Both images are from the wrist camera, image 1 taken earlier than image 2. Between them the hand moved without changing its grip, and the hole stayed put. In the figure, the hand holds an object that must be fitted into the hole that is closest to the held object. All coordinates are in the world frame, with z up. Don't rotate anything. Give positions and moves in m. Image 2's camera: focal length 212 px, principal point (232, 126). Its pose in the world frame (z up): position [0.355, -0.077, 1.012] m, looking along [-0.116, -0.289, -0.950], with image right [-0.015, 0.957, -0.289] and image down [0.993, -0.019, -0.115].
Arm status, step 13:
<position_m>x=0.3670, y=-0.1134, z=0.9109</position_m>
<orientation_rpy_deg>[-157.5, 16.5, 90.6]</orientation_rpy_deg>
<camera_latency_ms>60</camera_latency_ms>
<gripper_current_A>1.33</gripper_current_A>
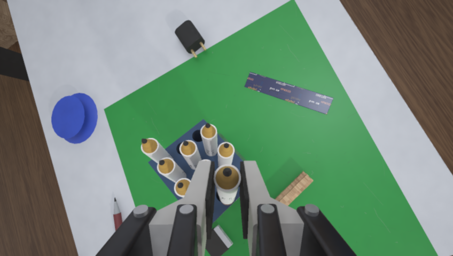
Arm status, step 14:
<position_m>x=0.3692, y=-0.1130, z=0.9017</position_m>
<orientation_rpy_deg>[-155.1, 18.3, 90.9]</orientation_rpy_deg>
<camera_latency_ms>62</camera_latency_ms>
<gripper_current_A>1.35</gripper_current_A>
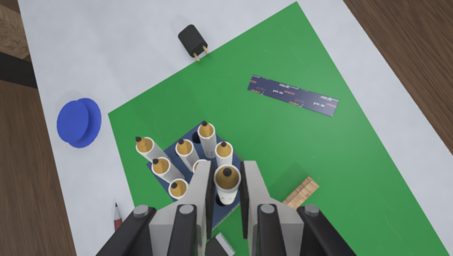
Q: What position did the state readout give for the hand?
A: x=0.3692, y=-0.1130, z=0.9017

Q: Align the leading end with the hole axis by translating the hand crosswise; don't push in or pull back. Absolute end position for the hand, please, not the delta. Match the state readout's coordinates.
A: x=0.3695, y=-0.1171, z=0.9032

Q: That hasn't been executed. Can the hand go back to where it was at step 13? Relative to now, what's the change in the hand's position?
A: x=-0.0022, y=-0.0004, z=0.0092
